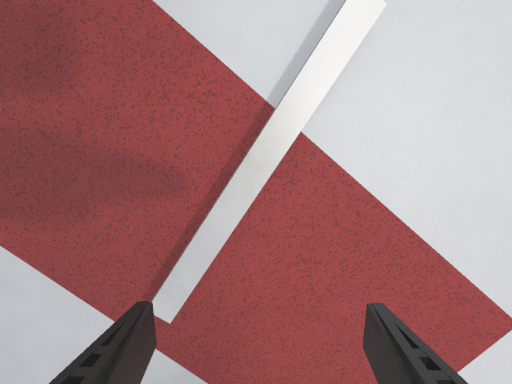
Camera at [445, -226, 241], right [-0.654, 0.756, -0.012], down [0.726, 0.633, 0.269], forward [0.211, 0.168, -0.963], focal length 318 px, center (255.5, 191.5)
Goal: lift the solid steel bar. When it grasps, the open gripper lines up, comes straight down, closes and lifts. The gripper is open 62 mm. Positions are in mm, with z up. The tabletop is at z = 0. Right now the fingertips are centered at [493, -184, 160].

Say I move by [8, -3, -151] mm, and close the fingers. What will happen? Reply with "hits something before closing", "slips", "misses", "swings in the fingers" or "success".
swings in the fingers

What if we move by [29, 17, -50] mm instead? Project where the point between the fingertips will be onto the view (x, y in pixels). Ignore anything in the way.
[247, 314]

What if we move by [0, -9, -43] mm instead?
[243, 244]
